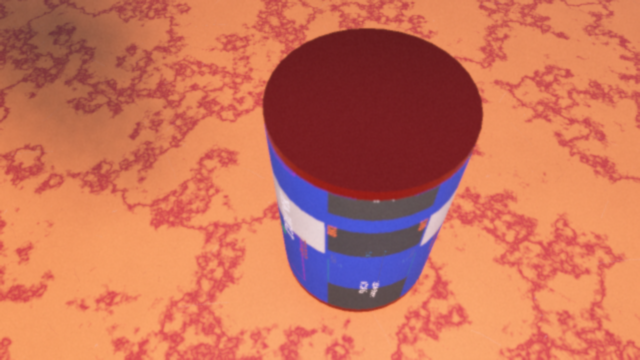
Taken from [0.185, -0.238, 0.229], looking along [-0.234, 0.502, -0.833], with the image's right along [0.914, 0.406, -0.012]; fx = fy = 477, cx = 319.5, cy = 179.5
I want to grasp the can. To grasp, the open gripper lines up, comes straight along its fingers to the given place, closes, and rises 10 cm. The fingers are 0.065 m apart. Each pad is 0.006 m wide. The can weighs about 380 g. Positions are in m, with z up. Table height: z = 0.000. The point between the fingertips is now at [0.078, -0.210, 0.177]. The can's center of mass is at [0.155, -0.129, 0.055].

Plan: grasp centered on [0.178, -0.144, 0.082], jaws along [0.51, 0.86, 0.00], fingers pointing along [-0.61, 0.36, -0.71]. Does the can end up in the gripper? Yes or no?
No
